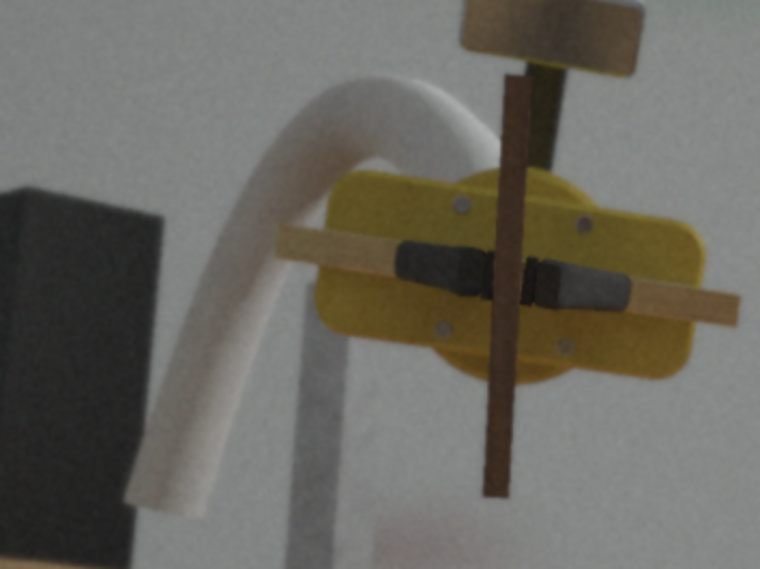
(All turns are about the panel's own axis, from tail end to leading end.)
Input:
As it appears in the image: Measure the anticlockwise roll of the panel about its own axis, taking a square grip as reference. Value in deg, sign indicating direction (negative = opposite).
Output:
5
